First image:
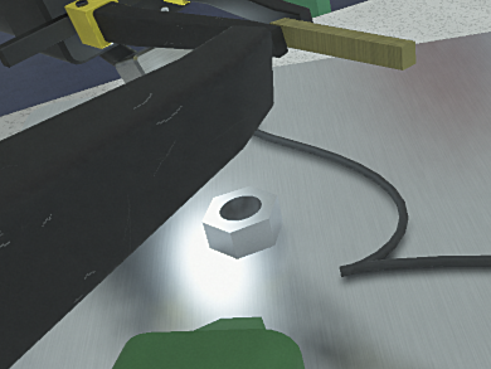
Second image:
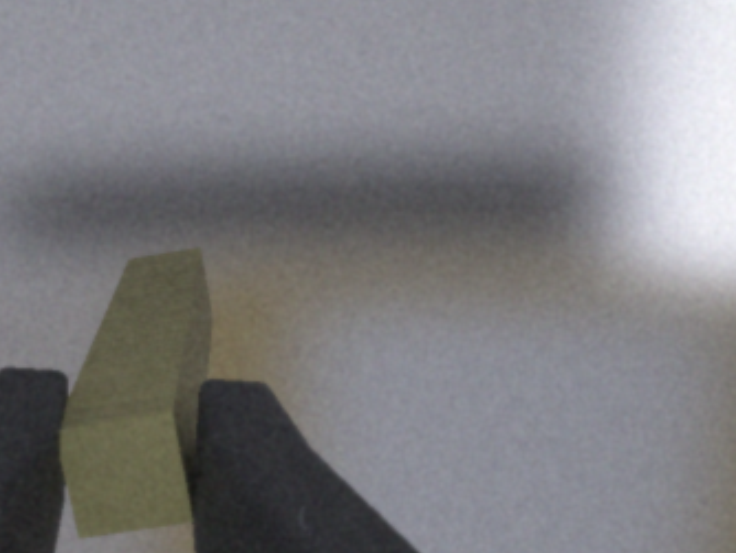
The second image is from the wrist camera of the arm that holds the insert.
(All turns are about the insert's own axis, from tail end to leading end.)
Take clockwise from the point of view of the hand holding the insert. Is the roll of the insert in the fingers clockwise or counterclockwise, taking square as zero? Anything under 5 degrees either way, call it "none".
counterclockwise

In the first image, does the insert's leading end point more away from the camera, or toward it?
toward

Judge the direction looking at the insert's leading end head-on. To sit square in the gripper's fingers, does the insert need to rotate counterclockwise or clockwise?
counterclockwise

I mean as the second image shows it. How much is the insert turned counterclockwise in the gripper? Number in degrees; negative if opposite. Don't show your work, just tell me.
14

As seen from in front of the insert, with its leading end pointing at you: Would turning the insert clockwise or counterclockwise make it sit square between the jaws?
counterclockwise

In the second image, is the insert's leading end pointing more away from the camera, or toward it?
away
